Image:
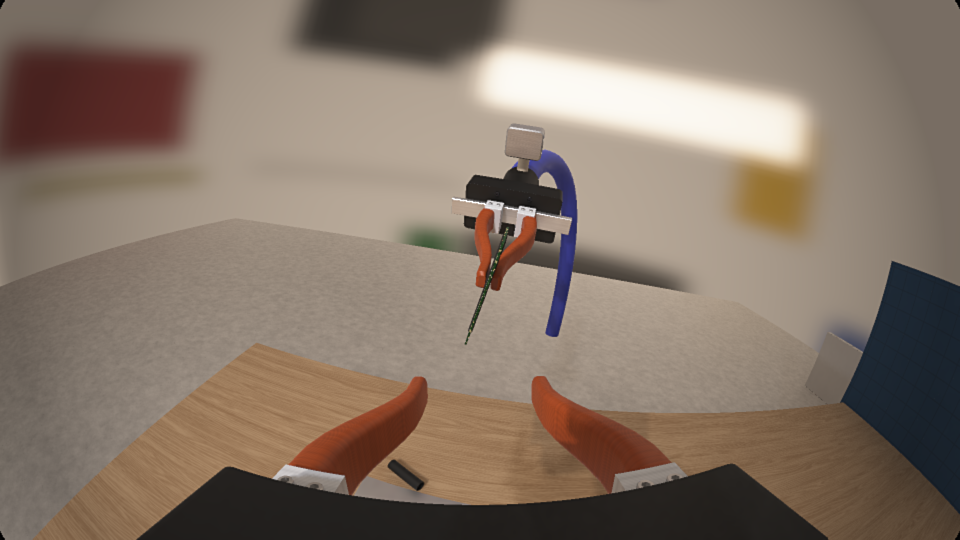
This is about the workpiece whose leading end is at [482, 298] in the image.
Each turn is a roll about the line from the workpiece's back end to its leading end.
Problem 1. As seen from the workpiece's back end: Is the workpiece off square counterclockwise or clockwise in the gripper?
Counterclockwise

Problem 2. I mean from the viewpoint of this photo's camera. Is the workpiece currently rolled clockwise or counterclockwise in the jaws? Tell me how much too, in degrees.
11° clockwise

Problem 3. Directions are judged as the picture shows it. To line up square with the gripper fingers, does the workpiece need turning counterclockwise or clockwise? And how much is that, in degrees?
11° counterclockwise
